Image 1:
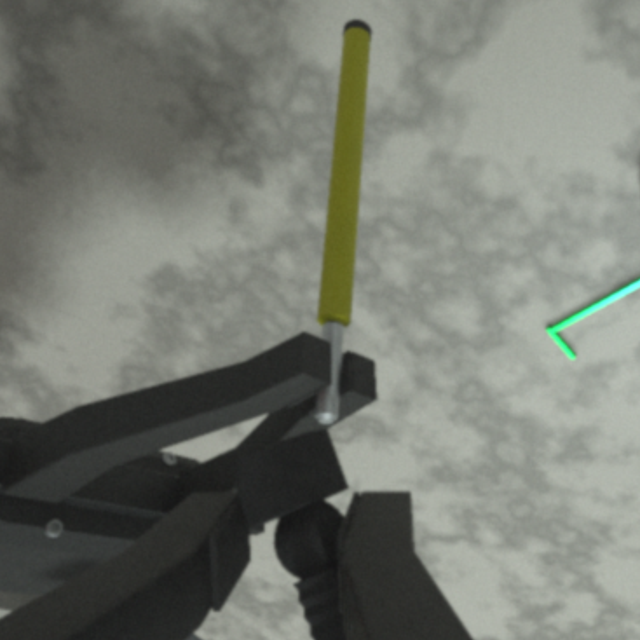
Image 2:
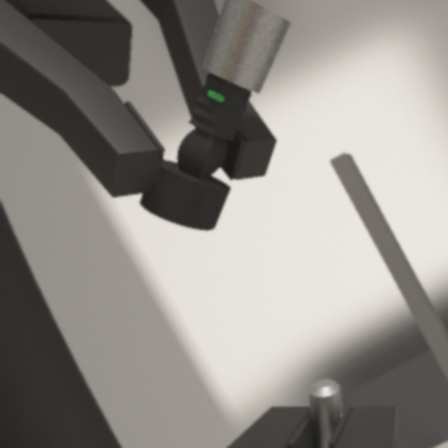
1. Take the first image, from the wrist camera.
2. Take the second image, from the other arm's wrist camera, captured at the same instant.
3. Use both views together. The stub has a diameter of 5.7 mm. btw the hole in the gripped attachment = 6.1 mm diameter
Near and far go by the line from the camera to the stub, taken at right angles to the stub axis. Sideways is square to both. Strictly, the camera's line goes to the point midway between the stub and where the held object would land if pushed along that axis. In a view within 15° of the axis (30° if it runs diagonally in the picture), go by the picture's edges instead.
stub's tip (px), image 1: [325, 421]
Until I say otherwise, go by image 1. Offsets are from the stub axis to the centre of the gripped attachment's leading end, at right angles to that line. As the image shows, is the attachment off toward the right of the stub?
No
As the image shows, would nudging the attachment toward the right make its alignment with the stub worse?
No
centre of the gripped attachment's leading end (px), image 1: [279, 447]
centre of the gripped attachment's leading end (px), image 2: [177, 216]
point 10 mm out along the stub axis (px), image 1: [322, 461]
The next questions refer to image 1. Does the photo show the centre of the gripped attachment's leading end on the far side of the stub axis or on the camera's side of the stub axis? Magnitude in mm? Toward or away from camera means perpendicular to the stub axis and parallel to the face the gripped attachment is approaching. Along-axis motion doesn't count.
camera's side, 54.5 mm
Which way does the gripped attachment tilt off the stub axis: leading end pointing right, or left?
left
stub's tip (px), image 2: [324, 383]
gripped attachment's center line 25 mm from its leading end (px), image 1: [331, 595]
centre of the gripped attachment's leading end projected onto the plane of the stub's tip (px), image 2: [190, 309]
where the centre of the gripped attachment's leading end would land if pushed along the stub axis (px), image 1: [293, 323]
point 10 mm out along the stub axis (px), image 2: [320, 332]
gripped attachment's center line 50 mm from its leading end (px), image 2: [259, 9]
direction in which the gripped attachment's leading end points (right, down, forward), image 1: [-0.38, -0.90, 0.20]
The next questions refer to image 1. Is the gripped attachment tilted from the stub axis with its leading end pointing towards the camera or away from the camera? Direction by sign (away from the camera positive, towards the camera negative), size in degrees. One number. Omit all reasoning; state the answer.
-9.6
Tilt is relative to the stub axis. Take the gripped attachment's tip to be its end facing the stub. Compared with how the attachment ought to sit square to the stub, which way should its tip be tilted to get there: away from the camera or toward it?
Away from the camera
